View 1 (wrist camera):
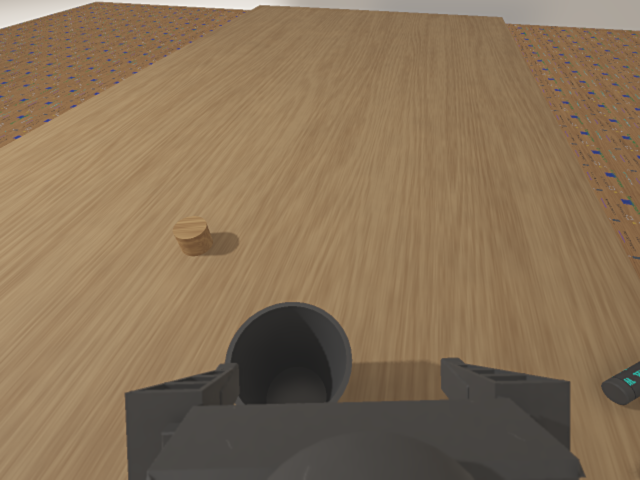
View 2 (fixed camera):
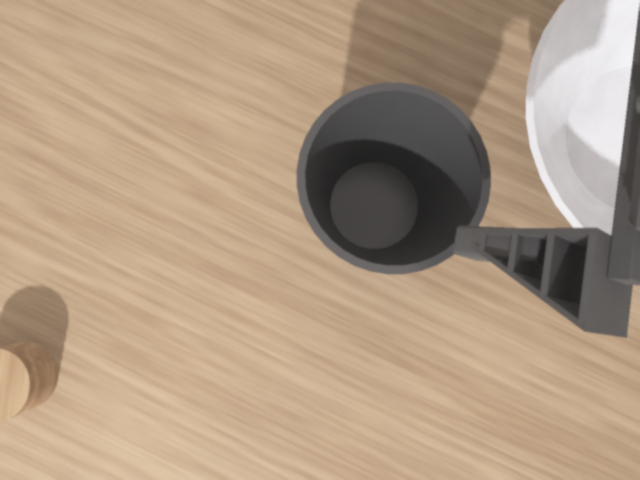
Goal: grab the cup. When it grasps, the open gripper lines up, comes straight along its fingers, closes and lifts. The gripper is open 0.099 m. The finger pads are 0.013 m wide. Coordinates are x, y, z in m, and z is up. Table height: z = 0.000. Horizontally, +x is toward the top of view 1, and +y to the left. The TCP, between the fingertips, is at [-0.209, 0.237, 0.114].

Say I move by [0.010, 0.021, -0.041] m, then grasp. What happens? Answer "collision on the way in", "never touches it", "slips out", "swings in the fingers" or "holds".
holds

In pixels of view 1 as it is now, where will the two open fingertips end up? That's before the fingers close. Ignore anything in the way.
[220, 386] and [383, 382]

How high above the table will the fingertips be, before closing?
0.073 m

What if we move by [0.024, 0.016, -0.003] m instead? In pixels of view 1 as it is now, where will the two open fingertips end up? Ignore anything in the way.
[218, 336] and [398, 332]

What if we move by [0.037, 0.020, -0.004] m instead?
[216, 315] and [386, 311]

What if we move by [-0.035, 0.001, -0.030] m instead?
[237, 476] and [441, 471]

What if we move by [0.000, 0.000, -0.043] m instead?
[253, 405] and [420, 401]

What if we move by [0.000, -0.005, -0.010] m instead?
[252, 385] and [444, 381]

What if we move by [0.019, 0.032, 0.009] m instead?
[179, 335] and [372, 330]

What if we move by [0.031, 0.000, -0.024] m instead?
[255, 340] and [415, 336]
